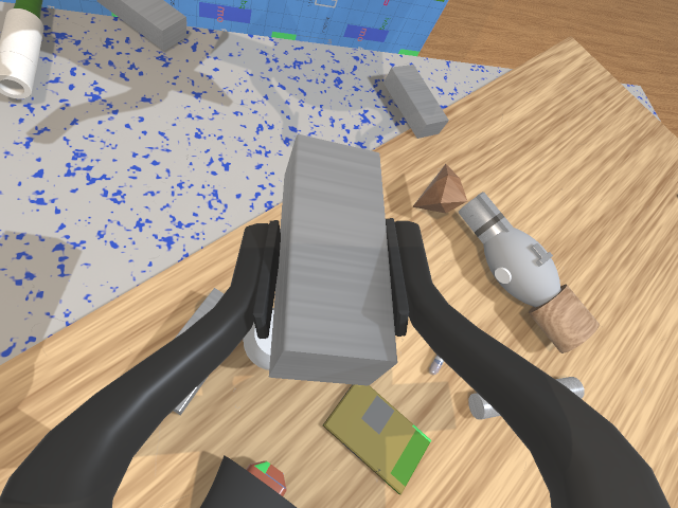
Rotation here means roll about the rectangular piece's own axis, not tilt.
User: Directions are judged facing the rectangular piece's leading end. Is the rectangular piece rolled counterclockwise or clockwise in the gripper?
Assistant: counterclockwise
